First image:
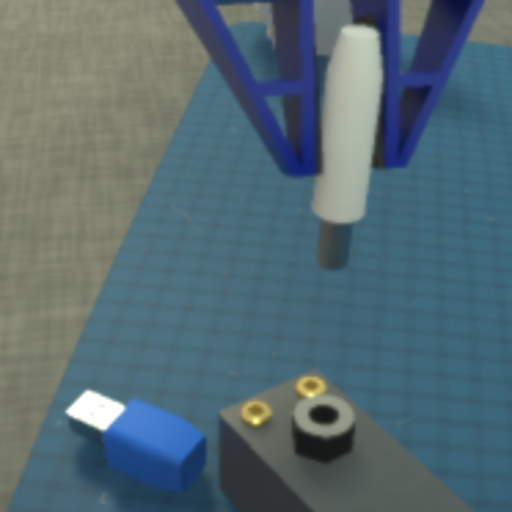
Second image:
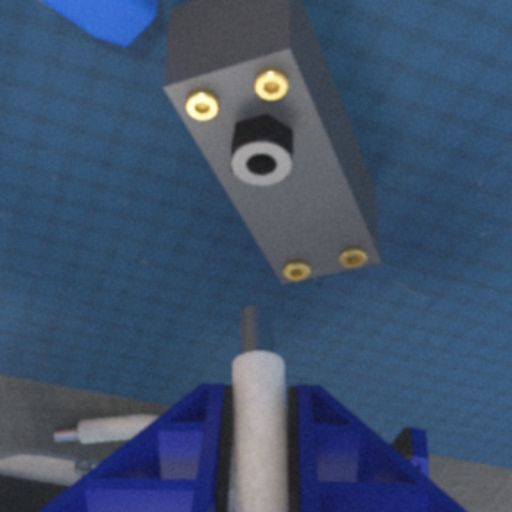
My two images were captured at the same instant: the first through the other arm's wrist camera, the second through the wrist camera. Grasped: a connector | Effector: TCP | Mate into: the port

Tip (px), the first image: (331, 264)
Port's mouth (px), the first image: (323, 414)
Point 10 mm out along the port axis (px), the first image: (327, 375)
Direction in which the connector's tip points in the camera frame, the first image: [-0.09, 0.75, 0.65]
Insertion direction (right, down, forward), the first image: [-0.06, 0.75, 0.66]
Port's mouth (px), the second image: (261, 164)
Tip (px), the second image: (256, 310)
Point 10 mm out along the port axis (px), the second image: (261, 203)
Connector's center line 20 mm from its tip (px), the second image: (259, 413)
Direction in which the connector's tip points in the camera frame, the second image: [-0.03, -0.86, 0.52]
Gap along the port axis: 35 mm
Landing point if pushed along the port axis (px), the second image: (258, 162)
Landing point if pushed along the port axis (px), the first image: (320, 413)
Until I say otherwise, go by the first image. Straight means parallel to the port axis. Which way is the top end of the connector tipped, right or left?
It's tipped right.
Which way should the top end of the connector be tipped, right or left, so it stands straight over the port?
It should be tipped left.
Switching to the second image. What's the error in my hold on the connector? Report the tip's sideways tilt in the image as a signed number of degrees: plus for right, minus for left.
-2°
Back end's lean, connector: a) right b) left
a
